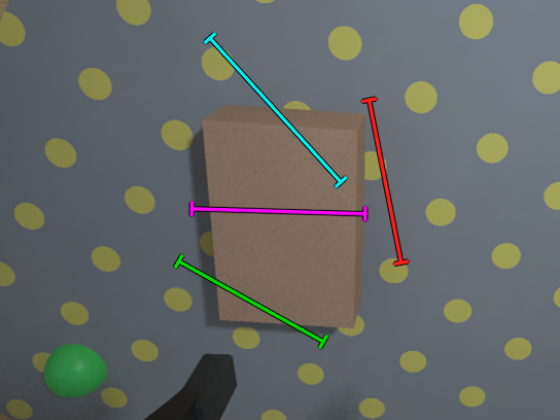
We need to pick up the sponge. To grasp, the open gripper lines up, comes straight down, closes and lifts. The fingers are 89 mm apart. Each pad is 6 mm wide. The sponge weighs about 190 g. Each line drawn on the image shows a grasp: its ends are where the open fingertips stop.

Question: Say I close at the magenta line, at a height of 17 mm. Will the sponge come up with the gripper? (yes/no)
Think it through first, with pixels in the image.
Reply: Open fingertips: (191, 208) and (365, 213)
Way in: clear.
The fingers overlap it by 14 mm from their tips.
Width at the pads: 70 mm
Once gripped, the pads press on it head-on.
Weight: about 190 g
Center of mass: (291, 218), 5 mm horizontally from the middle of where it's gripped
The pads can hold that.
Answer: yes
